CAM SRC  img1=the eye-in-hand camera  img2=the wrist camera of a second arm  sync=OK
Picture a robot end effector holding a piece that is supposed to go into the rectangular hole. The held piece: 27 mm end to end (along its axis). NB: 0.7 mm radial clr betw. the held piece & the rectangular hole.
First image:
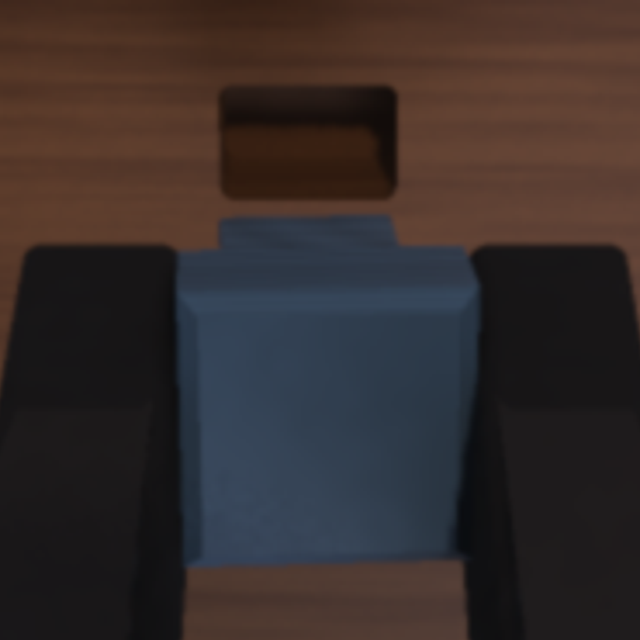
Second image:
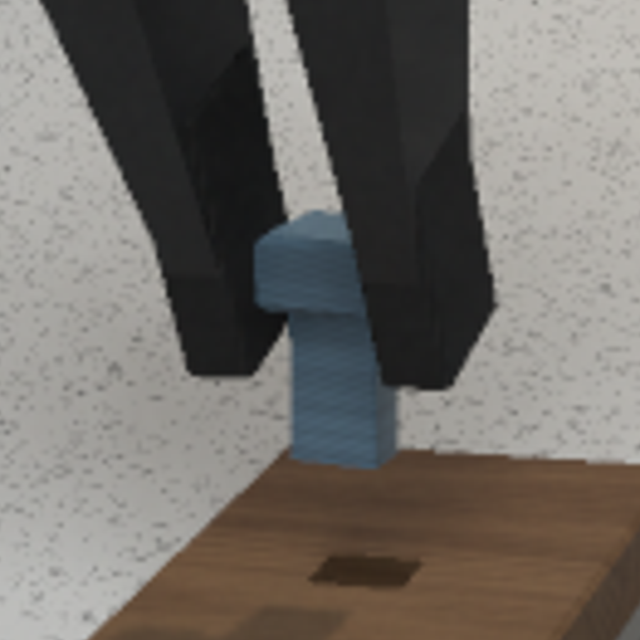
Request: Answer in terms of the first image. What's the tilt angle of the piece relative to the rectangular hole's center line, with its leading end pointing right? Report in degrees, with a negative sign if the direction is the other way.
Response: -3

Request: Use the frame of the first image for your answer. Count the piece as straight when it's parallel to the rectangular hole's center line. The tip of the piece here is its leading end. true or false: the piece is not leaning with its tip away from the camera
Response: false

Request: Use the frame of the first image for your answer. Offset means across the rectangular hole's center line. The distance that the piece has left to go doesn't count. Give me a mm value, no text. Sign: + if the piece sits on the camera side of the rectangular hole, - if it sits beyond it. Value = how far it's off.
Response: -2

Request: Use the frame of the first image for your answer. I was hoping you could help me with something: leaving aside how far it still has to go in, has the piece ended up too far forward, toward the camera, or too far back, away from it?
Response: back
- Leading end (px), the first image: (305, 270)
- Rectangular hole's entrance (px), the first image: (308, 143)
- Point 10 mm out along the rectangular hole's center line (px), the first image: (307, 198)
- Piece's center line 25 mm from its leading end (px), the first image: (327, 421)
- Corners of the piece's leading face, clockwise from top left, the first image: (218, 217), (392, 214), (391, 321), (220, 325)
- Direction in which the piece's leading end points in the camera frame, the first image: [-0.05, -0.33, 0.94]
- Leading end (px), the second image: (344, 455)
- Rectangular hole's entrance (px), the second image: (366, 571)
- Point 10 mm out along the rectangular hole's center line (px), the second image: (358, 494)
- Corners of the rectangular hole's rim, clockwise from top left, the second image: (332, 553), (425, 560), (400, 590), (305, 582)
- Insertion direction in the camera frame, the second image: [0.08, 0.89, 0.45]
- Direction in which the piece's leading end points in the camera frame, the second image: [-0.01, 0.93, 0.38]
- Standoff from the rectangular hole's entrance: 16 mm
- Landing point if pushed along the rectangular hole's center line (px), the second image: (358, 579)
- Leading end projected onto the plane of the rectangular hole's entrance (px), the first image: (307, 176)
